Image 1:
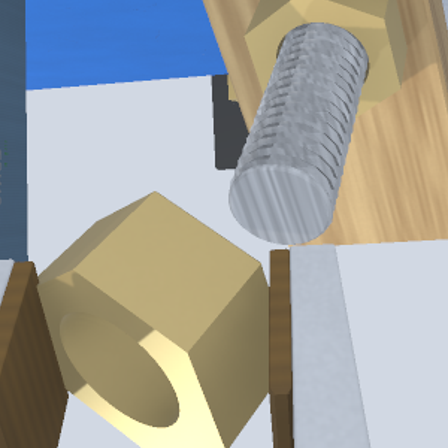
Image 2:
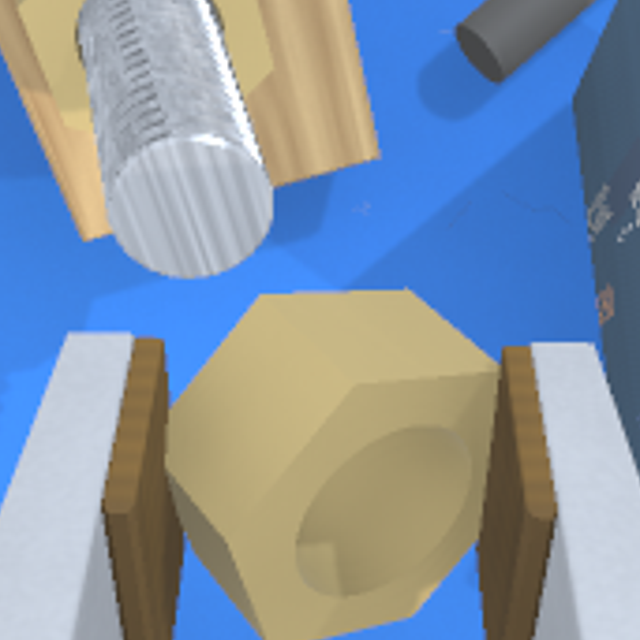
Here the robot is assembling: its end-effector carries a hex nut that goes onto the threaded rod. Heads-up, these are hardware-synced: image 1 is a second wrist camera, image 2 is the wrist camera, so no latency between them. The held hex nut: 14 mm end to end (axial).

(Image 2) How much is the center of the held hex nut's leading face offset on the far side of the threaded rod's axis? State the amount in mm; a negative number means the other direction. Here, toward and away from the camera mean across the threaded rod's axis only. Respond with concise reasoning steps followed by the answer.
Image 2: leading end at [297, 421], threaded rod at [193, 212]
Image 1: leading end at [192, 286], threaded rod at [279, 208]
Let g be the gap along the axis, d the offset away from image 2's camera, and s the offset to the right in image 2
s ≈ 4.2 mm
In image 2 it looks 19.0 mm out along the axis: 0.52 g + 0.85 d - 0.03 s = 19.0
In image 1 it looks 11.8 mm out along the axis: 0.71 g - 0.64 d + 0.29 s = 11.8
Solving: g = 22.7 mm, d = 8.6 mm
Final answer: 8.6

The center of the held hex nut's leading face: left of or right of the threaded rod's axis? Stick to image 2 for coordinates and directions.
right

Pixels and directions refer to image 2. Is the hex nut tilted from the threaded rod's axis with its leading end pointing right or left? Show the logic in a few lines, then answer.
Leading end at [297, 421]
10 mm back along its center line: [361, 487]
If it were straight, that would be at [320, 500]
The difference has a component of 43.3 px right
At about 12.38 px/mm, that's 43.3 / 12.38 = 3.5 mm
Its tail end leans asin(3.5 / 10) = 20° that way, so its leading end points left
Final answer: left

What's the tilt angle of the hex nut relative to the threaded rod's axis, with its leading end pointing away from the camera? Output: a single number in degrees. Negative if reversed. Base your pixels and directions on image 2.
-3

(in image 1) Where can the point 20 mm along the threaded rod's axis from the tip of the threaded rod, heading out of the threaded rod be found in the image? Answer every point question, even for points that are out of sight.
[246, 317]

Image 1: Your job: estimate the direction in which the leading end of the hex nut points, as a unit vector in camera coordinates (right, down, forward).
[0.50, -0.49, 0.71]

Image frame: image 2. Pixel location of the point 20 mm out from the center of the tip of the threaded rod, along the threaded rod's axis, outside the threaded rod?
[224, 338]

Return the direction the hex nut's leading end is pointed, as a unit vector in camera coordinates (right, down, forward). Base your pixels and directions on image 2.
[-0.57, -0.57, 0.59]

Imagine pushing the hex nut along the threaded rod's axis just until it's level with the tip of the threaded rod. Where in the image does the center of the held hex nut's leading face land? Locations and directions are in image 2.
[255, 274]

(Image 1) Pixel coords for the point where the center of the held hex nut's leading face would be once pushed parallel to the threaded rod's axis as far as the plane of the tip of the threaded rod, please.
[238, 164]
